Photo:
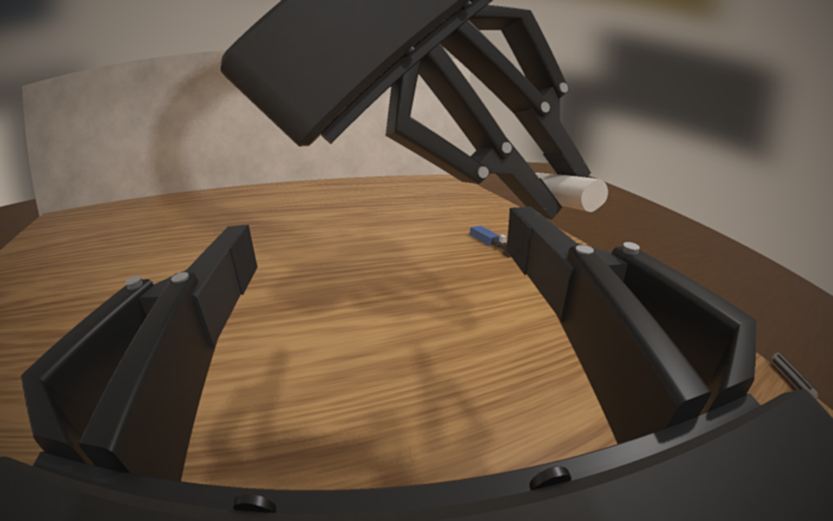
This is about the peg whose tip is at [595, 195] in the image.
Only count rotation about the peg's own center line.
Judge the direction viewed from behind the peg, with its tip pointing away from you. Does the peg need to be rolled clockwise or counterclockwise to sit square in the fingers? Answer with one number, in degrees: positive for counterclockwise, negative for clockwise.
-13

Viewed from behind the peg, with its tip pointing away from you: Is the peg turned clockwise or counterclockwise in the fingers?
Counterclockwise
